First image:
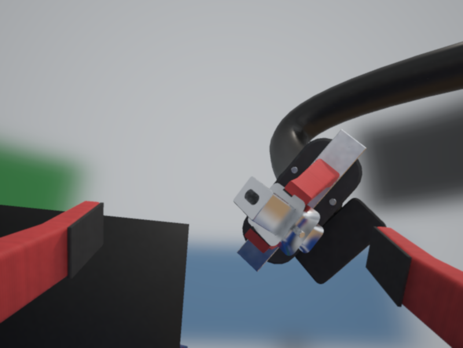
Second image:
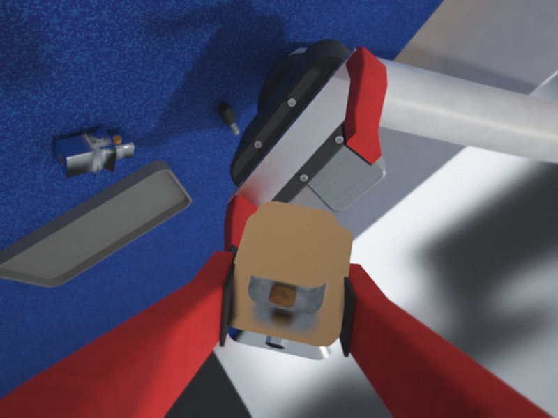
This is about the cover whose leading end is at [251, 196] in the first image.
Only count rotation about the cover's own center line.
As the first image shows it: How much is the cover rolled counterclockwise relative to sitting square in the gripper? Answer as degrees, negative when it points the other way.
+8
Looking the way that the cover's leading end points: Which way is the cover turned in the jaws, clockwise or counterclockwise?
Clockwise
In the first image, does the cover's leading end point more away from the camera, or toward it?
Toward
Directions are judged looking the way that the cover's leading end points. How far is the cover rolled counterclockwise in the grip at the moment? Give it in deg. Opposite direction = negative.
-8
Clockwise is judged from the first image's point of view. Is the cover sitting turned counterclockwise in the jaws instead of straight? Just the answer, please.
Yes
